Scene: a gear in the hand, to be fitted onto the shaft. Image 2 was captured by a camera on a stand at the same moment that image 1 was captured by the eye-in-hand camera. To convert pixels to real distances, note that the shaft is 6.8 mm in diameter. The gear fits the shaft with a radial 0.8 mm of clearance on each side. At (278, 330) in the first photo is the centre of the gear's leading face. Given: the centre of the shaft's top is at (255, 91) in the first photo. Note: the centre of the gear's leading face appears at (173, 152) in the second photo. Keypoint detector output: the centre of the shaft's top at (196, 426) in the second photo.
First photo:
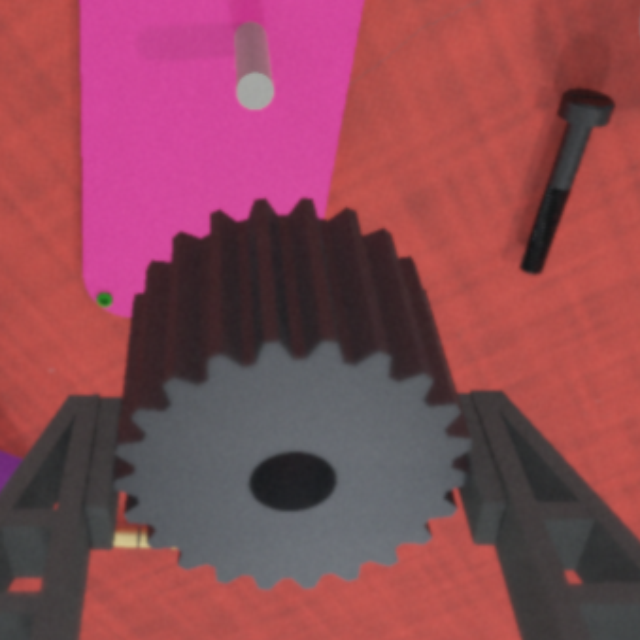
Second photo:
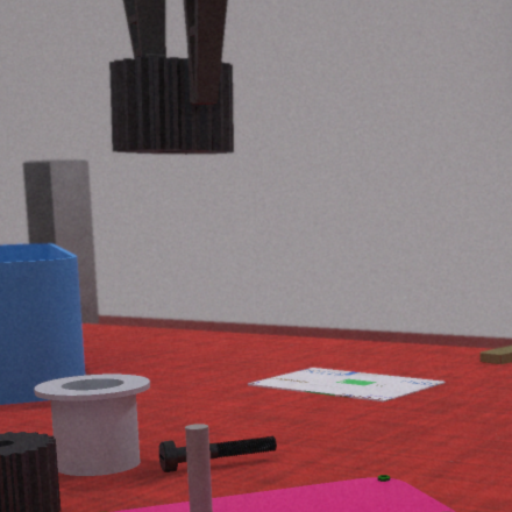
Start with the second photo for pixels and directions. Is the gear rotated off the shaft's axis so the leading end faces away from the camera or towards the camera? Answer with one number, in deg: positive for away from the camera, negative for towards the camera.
-1
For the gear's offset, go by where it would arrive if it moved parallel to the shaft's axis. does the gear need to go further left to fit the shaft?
no
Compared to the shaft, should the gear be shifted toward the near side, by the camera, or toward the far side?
Toward the far side, 1 mm.
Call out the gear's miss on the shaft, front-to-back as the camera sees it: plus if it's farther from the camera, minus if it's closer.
-1 mm
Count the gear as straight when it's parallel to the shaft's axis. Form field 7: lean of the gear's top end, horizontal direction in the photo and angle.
Right, 2°
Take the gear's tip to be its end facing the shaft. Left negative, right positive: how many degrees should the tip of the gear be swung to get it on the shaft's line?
2°
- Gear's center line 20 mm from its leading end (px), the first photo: (290, 453)
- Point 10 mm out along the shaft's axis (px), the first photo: (257, 113)
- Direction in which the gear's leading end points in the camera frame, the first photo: [-0.02, -0.68, 0.73]
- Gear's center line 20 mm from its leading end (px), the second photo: (171, 78)
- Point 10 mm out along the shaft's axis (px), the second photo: (195, 393)
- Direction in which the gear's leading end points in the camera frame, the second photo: [0.00, 0.99, 0.16]
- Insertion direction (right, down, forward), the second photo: [0.03, 0.98, 0.18]
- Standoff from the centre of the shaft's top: 79 mm
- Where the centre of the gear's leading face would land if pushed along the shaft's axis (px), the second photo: (188, 427)
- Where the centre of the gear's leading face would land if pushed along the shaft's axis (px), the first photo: (255, 76)
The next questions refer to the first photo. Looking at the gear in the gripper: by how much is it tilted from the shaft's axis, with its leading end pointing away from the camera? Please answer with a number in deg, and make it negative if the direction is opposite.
-2
